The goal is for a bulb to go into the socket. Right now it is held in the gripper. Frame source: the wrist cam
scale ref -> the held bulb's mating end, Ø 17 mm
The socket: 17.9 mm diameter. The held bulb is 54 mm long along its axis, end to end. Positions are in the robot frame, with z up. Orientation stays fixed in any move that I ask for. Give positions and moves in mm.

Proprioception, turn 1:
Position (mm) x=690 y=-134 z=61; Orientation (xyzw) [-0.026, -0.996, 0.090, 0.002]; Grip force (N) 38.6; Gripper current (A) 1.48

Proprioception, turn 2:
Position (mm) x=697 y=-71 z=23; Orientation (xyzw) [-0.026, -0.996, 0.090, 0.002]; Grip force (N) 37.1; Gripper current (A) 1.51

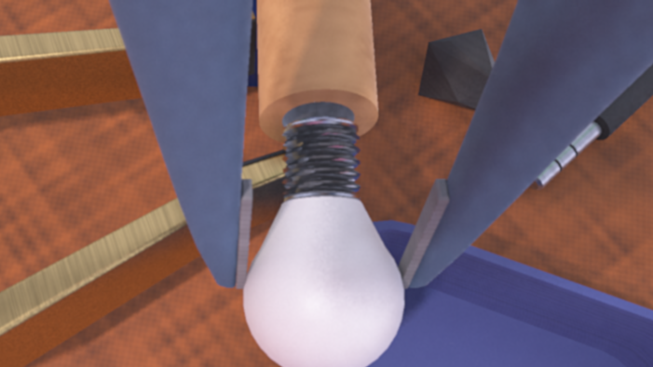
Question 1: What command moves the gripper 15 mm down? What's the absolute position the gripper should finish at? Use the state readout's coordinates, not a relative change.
x=697 y=-71 z=8
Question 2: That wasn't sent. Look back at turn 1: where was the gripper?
x=690 y=-134 z=61
